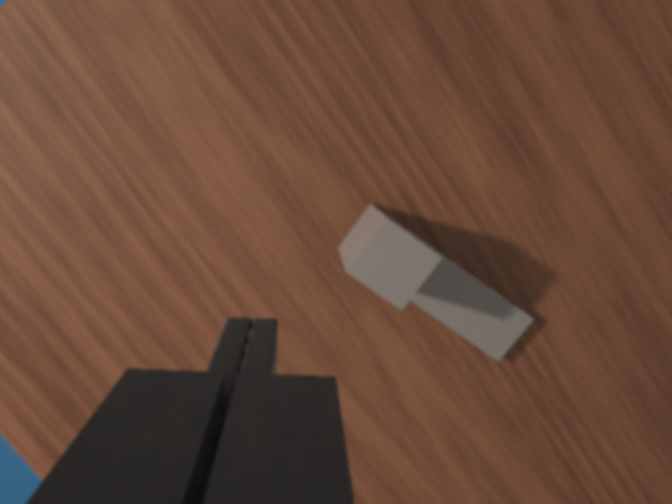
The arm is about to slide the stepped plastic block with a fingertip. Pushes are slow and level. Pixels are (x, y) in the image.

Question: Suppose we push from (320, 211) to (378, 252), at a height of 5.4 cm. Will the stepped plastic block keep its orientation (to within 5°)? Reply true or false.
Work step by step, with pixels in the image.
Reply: In the image, it goes mostly right.
The center of mass is at (406, 266). Projected to the push's height, it's at (418, 280).
The push's line passes through the center of mass.
Pushing right, through the center of mass, slides it with almost no turn.
Answer: true
